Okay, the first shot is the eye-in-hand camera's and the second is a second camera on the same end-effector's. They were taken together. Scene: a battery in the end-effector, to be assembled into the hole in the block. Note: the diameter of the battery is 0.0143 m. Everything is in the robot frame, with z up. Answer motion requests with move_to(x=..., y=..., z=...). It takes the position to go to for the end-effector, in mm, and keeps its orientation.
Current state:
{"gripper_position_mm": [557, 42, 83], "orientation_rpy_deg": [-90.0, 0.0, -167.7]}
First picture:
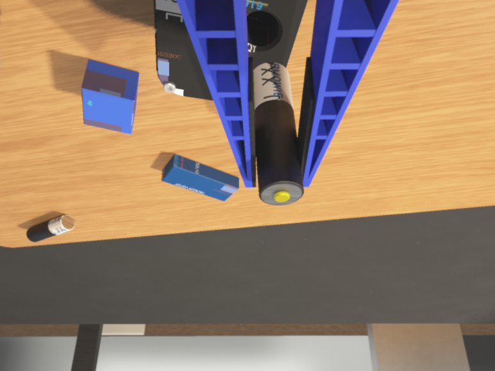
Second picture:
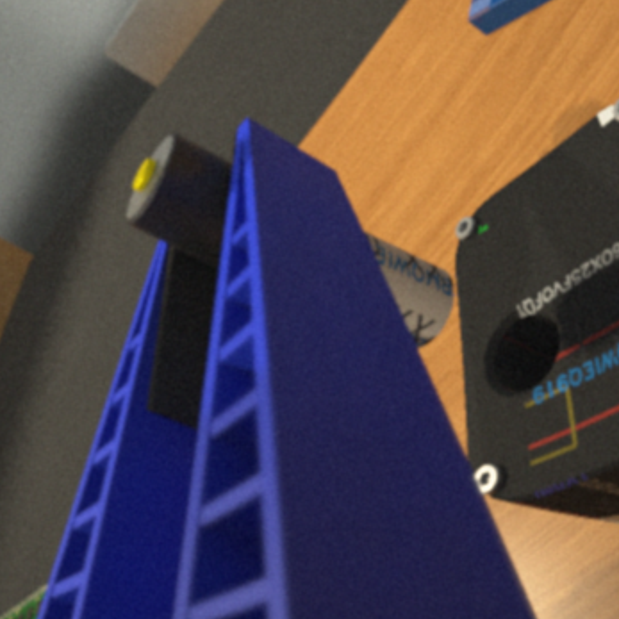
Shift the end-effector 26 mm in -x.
move_to(x=531, y=42, z=83)
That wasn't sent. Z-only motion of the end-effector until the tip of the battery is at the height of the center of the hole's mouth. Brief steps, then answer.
Now at [557, 42, 83]
Move by [0, 0, -20]
x: 557 + 0 = 557
y: 42 + 0 = 42
z: 83 - 20 = 63
=> move_to(x=557, y=42, z=63)
